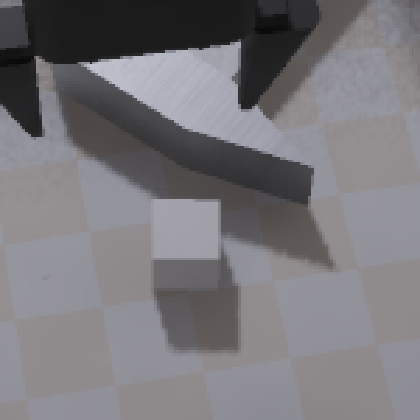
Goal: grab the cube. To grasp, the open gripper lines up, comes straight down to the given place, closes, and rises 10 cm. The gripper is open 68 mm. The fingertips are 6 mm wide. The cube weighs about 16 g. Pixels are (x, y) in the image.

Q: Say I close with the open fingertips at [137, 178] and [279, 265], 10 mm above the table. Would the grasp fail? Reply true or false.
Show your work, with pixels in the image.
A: Way in: clear.
The fingers overlap it by 16 mm from their tips.
They meet a corner or a slope.
That's too steep for friction to hold.
Answer: true
